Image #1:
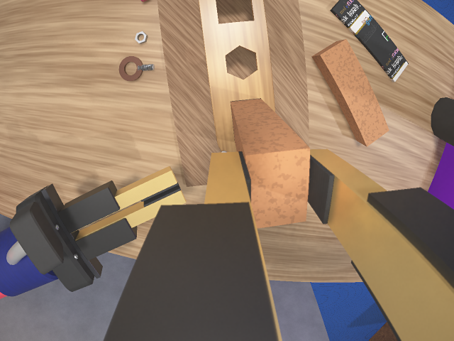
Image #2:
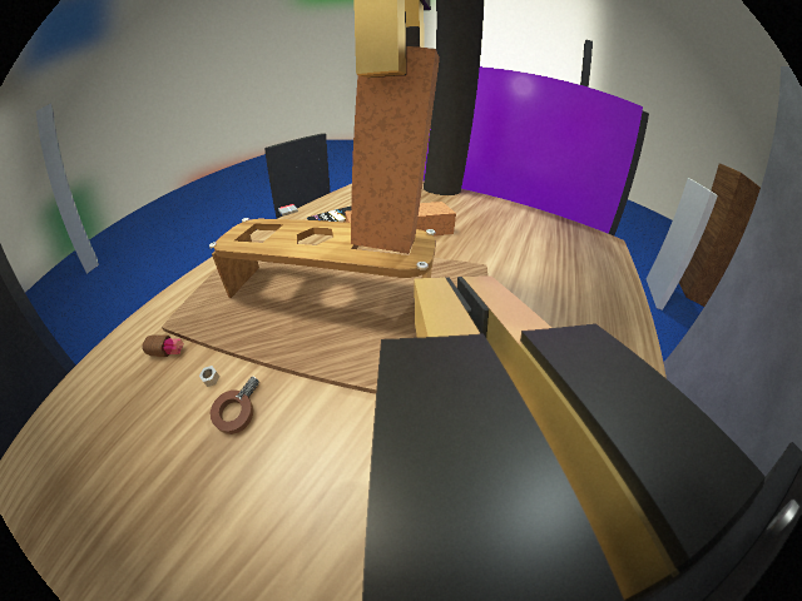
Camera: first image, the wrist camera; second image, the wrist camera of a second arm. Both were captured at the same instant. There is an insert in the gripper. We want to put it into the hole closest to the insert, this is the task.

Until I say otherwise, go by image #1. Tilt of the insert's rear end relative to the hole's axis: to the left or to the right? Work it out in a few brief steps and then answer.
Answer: Leading end at (247, 121)
50 mm back along its center line: (255, 138)
If it were straight, that would be at (253, 133)
The difference has a component of 2.3 px to the right
At about 1.36 px/mm, that's 2.3 / 1.36 = 1.7 mm
Its rear end leans asin(1.7 / 50) = 2° that way, so its leading end points to the left
Answer: Right
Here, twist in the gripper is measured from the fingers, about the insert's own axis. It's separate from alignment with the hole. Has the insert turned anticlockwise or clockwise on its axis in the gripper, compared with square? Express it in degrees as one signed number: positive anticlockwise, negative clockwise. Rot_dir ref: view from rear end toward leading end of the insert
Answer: +5
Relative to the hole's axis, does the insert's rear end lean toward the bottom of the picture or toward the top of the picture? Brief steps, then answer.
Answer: Leading end at (247, 121)
50 mm back along its center line: (255, 138)
If it were straight, that would be at (253, 133)
The difference has a component of 4.6 px toward the bottom of the picture
At about 1.33 px/mm, that's 4.6 / 1.33 = 3.5 mm
Its rear end leans asin(3.5 / 50) = 4° that way, so its leading end points toward the top of the picture
Answer: Down
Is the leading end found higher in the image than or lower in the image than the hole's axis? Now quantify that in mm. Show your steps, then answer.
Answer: Leading end at (247, 121), hole at (247, 120)
Gap along the axis ≈ 1.9 mm
Pushed straight in, it lands at (247, 120)
Its miss has a component of 0.0 px toward the bottom of the picture
Scale that way ≈ 1.05 px/mm
Offset = 0.0 / 1.05 = 0.0 mm
Answer: 0.0 mm
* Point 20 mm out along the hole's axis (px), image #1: (249, 124)
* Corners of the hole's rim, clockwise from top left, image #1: (230, 101), (260, 98), (264, 139), (234, 142)
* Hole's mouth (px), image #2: (384, 241)
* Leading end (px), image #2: (384, 239)
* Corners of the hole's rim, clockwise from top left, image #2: (363, 230), (415, 236), (409, 255), (350, 248)
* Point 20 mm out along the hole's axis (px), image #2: (384, 215)
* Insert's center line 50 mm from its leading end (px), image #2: (390, 169)
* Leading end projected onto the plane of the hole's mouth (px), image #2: (384, 241)
